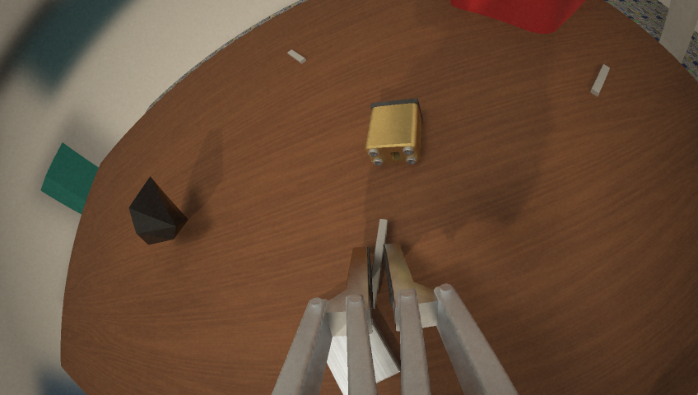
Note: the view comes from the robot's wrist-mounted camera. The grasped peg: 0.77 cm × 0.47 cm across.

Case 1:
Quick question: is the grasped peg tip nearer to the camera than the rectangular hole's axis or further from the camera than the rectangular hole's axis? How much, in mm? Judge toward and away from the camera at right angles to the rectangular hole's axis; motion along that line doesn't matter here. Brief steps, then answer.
Tip at (383, 221), rectangular hole at (396, 156)
Gap along the axis ≈ 43.7 mm
Pushed straight in, it lands at (392, 157)
Its miss has a component of 1.7 px further from the camera
Scale that way ≈ 0.87 px/mm
Offset = 1.7 / 0.87 = 2.0 mm
Final answer: 2.0 mm further

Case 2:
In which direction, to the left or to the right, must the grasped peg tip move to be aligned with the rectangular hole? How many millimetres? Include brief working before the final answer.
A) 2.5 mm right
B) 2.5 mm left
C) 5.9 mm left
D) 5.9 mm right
Tip at (383, 221), rectangular hole at (396, 156)
Gap along the axis ≈ 43.7 mm
Pushed straight in, it lands at (392, 157)
Its miss has a component of 3.9 px to the left
Scale that way ≈ 1.56 px/mm
Offset = 3.9 / 1.56 = 2.5 mm
Final answer: A
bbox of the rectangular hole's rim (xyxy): [390, 151, 402, 160]
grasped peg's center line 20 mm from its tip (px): (378, 255)
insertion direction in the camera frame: [0.18, -0.90, 0.40]
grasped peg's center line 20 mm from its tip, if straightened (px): (379, 255)
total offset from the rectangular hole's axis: 3.2 mm
